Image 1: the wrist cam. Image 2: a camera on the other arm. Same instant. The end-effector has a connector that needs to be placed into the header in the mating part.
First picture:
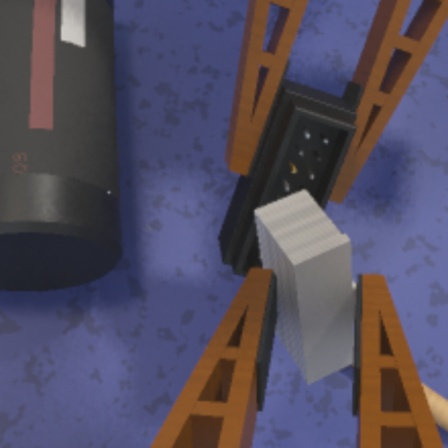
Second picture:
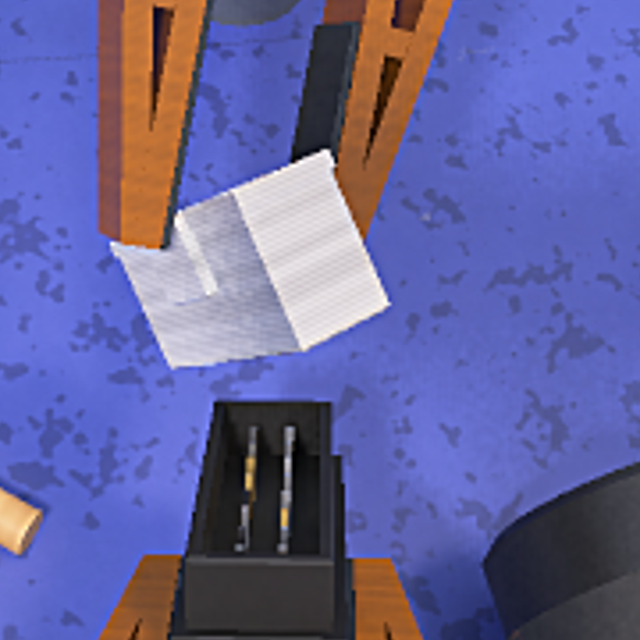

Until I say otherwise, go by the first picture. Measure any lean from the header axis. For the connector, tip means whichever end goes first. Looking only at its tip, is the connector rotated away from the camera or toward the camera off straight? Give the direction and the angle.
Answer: Toward the camera, 24.6°
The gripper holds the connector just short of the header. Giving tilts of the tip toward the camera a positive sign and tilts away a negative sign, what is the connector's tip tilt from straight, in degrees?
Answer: +24.6°
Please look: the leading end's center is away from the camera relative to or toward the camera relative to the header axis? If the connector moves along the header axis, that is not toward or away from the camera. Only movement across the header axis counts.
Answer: away
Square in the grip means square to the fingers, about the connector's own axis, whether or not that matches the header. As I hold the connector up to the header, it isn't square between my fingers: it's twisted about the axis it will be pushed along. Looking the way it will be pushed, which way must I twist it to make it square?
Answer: Clockwise
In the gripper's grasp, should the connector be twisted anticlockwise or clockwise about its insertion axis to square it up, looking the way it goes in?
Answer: Clockwise
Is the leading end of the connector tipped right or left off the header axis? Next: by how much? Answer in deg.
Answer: left, 11.6°
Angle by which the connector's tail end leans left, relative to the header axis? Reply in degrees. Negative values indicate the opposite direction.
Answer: -11.6
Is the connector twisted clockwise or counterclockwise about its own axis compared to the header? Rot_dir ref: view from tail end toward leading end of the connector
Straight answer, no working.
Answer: counterclockwise
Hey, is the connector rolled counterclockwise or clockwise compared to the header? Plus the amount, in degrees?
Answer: counterclockwise, 31.8°
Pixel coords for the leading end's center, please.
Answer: (287,262)
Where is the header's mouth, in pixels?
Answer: (294,202)
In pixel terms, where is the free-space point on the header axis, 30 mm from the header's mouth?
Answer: (320,260)
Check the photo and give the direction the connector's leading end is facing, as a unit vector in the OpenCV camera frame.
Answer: [-0.48, -0.57, 0.66]
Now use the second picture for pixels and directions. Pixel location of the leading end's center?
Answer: (270,341)
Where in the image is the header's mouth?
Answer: (267,469)
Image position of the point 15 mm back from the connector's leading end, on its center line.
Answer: (215,217)
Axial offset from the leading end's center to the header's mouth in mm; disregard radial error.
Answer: 11.2 mm
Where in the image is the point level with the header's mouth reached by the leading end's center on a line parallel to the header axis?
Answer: (270,434)
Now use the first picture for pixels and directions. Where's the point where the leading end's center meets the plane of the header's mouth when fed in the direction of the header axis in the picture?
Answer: (279,241)
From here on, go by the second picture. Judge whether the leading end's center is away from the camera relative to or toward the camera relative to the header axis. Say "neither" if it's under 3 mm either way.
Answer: away
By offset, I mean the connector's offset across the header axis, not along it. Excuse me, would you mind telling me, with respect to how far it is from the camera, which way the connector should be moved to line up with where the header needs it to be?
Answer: Nearer the camera
